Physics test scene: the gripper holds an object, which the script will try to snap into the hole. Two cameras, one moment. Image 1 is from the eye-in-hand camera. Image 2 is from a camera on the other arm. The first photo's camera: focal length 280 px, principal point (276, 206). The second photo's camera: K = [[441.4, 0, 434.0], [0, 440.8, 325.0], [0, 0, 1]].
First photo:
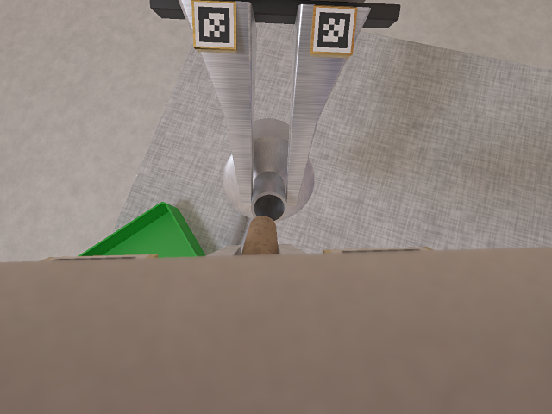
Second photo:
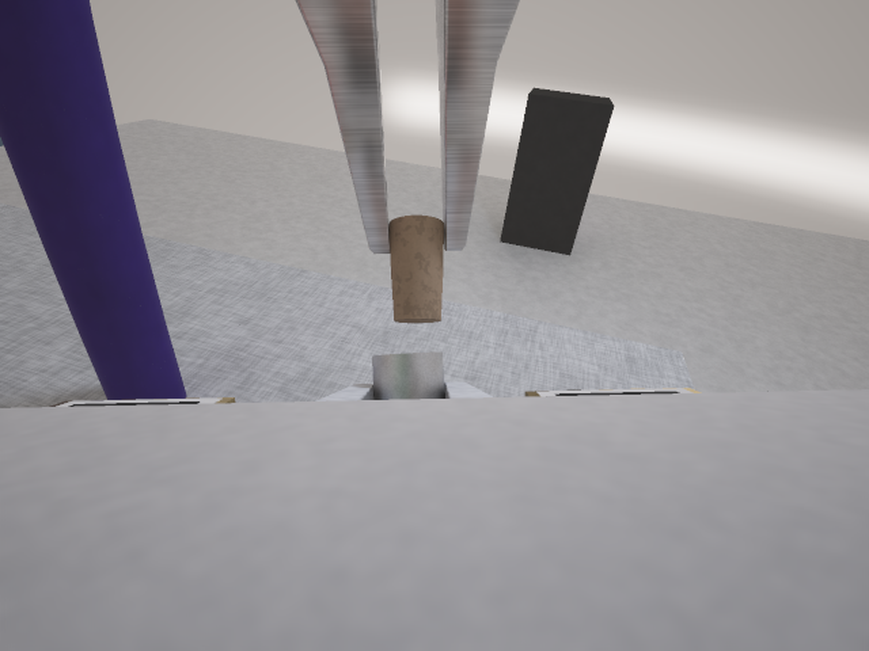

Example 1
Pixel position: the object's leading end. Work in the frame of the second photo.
(417, 320)
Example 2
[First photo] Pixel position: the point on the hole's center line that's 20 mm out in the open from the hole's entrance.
(269, 230)
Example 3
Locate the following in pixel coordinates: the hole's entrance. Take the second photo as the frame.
(407, 354)
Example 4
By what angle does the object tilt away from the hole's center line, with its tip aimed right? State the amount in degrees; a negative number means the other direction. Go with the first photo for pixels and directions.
+2
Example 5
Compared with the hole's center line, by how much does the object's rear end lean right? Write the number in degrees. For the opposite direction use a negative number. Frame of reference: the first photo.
-2
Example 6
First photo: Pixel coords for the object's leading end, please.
(262, 227)
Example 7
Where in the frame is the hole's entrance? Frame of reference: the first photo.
(269, 208)
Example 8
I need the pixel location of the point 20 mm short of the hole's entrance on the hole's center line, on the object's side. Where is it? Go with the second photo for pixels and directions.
(403, 277)
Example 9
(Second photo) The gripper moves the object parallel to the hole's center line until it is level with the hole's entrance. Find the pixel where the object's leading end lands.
(419, 354)
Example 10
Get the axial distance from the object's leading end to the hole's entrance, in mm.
9.0 mm
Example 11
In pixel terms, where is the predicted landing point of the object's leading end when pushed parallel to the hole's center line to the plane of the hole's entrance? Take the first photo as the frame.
(263, 217)
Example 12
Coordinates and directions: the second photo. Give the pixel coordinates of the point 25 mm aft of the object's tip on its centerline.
(416, 231)
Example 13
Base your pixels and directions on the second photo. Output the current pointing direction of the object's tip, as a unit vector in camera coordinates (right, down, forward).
[0.01, 1.00, -0.09]
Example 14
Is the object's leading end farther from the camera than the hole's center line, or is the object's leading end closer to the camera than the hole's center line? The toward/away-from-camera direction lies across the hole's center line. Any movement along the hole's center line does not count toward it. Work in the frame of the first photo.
Farther
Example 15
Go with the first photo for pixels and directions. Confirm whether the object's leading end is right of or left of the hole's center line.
Left
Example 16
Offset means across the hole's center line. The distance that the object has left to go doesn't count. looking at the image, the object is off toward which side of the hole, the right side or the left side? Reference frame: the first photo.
the left side
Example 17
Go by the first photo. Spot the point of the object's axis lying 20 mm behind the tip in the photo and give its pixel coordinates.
(260, 253)
